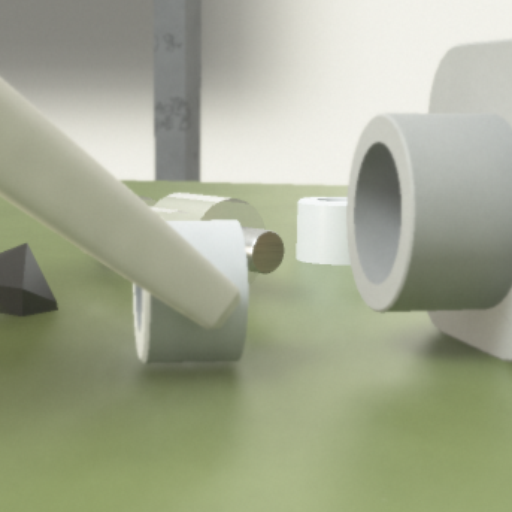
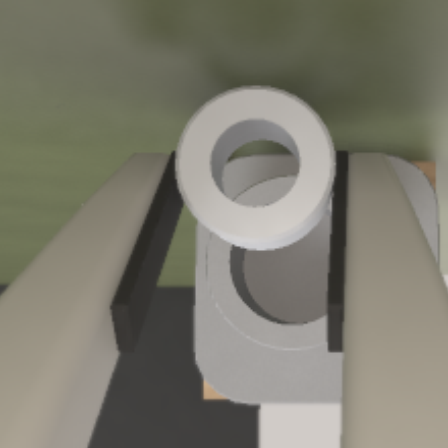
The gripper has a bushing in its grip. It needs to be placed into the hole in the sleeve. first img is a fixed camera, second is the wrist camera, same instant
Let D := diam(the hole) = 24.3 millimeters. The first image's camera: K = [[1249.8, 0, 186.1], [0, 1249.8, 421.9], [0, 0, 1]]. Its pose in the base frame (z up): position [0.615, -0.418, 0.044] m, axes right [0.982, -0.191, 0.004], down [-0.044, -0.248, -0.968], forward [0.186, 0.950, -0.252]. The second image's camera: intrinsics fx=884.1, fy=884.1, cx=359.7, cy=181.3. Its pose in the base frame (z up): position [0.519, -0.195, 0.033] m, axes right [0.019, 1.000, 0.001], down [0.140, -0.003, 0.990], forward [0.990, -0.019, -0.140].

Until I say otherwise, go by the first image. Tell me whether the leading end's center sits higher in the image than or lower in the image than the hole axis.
Lower
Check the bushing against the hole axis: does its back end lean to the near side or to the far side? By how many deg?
4° to the far side
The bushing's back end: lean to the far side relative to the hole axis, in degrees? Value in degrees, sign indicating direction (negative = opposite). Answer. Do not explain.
+4
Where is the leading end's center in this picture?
(236, 291)
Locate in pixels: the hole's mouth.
(376, 214)
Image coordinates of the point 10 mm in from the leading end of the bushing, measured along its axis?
(177, 291)
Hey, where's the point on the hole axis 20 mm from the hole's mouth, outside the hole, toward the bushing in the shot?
(263, 215)
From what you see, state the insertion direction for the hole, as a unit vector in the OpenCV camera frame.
[0.98, -0.04, 0.19]
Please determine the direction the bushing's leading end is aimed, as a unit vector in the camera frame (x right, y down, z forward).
[0.99, -0.03, 0.12]
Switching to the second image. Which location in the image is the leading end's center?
(262, 178)
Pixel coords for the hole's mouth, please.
(292, 261)
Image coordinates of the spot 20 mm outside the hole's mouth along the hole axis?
(281, 255)
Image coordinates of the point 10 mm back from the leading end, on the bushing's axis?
(258, 169)
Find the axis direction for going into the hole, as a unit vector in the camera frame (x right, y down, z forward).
[0.02, 0.14, 0.99]
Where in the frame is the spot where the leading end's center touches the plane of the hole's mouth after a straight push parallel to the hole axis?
(279, 197)
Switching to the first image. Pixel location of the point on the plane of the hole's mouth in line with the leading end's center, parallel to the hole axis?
(378, 287)
